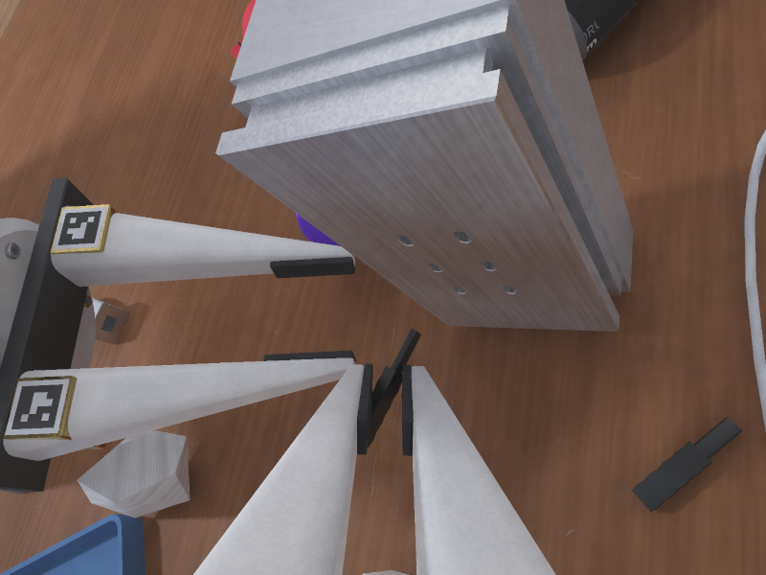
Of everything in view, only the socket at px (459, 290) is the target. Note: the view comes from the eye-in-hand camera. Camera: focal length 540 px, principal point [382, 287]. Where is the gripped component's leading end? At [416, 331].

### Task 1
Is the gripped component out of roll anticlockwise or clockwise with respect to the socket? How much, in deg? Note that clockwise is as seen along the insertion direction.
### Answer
7° clockwise
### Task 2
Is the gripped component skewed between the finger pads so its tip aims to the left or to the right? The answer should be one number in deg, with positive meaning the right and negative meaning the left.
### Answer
26
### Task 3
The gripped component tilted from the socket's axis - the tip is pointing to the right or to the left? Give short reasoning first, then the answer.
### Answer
Tip at [416, 331]
20 mm back along its center line: [379, 402]
If it were straight, that would be at [403, 410]
The difference has a component of 24.9 px to the left
At about 4.04 px/mm, that's 24.9 / 4.04 = 6.2 mm
Its rear end leans asin(6.2 / 20) = 18° that way, so its tip points to the right
=> Right
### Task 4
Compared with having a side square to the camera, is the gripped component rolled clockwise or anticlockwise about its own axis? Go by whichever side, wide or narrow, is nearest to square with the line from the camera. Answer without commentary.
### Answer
Anticlockwise
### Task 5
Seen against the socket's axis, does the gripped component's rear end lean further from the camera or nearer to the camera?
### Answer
Further
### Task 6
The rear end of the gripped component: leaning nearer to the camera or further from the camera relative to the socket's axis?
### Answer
Further
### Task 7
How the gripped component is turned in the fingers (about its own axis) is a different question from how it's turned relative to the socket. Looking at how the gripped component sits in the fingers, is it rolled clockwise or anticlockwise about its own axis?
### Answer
Anticlockwise
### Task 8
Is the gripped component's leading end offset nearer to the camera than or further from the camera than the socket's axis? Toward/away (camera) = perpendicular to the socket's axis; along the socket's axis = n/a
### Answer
Nearer
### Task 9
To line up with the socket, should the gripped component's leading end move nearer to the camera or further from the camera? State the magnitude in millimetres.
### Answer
6.3 mm further
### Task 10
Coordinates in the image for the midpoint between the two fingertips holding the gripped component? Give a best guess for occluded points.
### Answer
[387, 379]
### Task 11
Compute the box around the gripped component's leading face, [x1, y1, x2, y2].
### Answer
[411, 328, 421, 334]
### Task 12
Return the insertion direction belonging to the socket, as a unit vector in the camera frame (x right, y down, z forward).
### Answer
[0.18, -0.94, 0.30]
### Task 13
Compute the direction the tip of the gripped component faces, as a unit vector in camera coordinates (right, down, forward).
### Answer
[0.47, -0.88, 0.11]
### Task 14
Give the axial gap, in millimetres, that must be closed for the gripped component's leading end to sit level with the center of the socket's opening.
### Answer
14.9 mm
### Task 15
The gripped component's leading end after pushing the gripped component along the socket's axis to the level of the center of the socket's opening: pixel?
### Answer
[425, 277]
